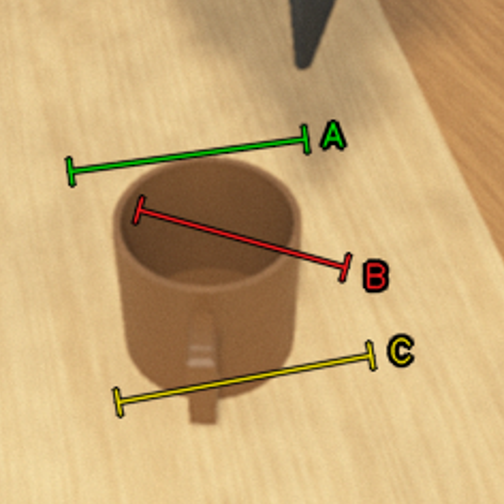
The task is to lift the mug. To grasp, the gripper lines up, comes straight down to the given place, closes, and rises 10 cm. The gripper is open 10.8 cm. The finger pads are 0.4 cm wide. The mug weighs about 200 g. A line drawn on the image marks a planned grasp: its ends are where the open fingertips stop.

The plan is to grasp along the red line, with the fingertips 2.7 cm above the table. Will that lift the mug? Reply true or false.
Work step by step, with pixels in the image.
Open fingertips: (138, 209) and (345, 267)
Way in: clear.
The fingers overlap it by 4.9 cm from their tips.
They meet a corner or a slope.
That's too steep for friction to hold.
Answer: false
